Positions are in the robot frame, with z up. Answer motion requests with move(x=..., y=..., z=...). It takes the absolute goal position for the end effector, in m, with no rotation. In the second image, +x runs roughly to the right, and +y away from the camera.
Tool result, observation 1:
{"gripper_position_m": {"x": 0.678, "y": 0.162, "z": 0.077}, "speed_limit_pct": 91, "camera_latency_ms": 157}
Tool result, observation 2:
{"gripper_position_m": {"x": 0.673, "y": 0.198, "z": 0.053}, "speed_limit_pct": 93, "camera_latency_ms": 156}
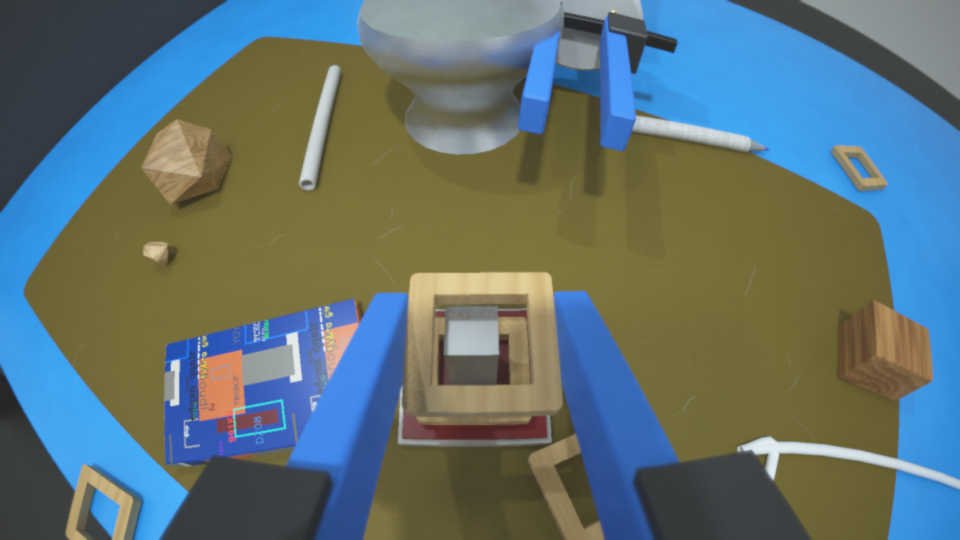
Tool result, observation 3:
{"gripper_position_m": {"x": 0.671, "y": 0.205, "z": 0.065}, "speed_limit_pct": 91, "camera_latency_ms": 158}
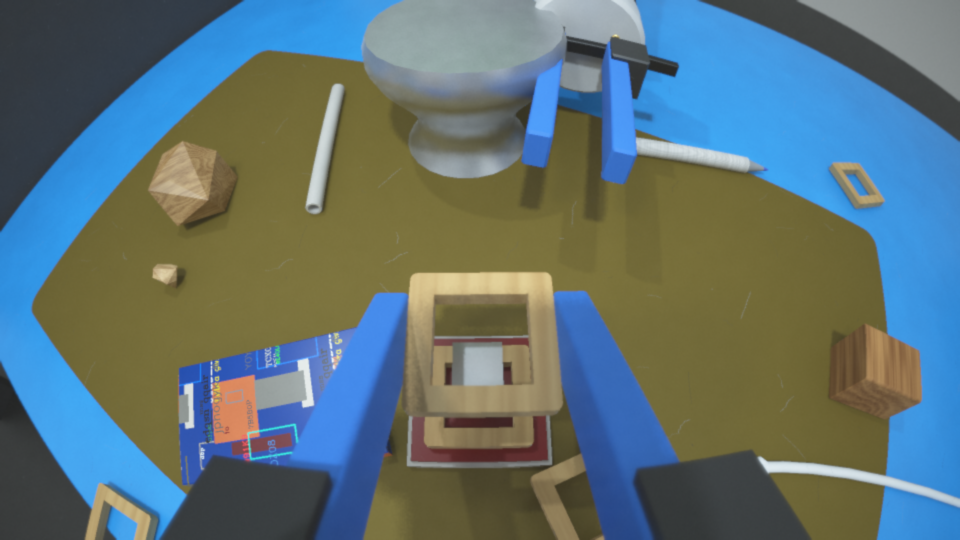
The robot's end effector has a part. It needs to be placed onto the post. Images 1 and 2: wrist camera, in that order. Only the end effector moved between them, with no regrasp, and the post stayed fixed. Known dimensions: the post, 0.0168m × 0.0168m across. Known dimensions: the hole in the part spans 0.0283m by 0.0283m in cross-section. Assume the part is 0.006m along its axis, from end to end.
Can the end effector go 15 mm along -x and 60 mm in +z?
move(x=0.656, y=0.205, z=0.125)

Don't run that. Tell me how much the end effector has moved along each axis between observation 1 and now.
{"x": -0.007, "y": 0.043, "z": -0.012}

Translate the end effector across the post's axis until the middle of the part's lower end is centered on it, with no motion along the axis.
move(x=0.670, y=0.205, z=0.065)
